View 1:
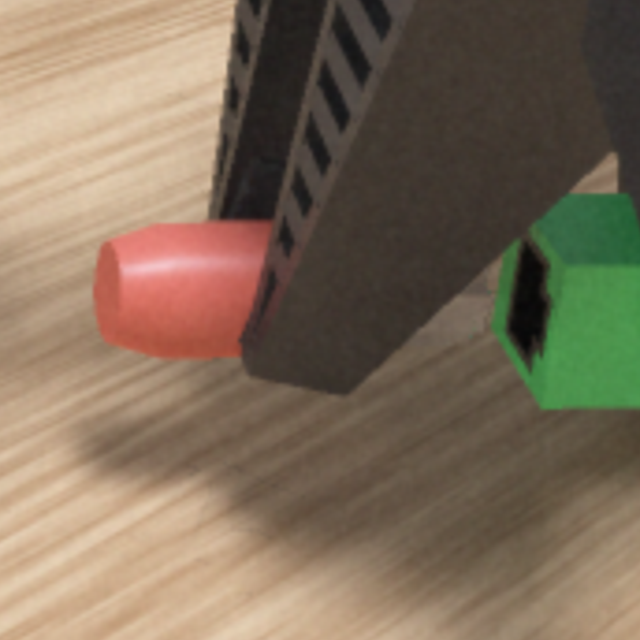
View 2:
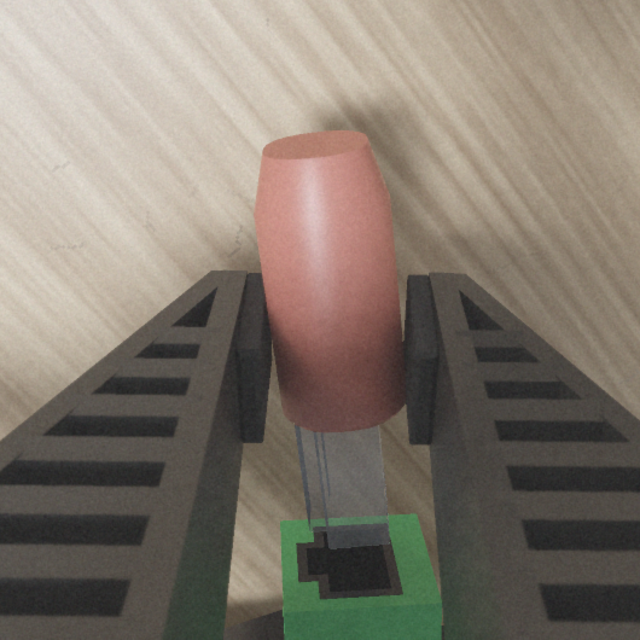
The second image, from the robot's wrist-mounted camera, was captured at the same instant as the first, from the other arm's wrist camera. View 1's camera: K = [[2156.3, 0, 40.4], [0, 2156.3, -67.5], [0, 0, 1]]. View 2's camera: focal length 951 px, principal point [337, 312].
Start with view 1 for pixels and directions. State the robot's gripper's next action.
Tilt the grasped Ethernet plug's tail end 6° away from the viewer, pivoting on its tip. Turn it 5° anticlockwise, as seen from its tail end. Shift the grasped Ethernet plug 0.0015 m toward the bottom of the picture and 0.0006 m away from the viewer. Then guide it straight in.
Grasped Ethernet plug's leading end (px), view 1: [470, 285]
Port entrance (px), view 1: [526, 298]
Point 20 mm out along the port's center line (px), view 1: [357, 299]
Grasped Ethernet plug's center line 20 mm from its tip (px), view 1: [305, 288]
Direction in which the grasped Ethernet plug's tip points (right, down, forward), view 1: [0.97, 0.02, 0.25]
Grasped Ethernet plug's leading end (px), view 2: [358, 516]
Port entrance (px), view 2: [355, 559]
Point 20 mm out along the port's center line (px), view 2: [354, 405]
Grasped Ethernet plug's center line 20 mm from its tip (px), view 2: [340, 358]
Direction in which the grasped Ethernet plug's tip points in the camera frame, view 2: [0.11, 0.91, 0.39]
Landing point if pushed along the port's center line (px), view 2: [358, 567]
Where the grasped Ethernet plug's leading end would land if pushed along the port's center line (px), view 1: [528, 285]
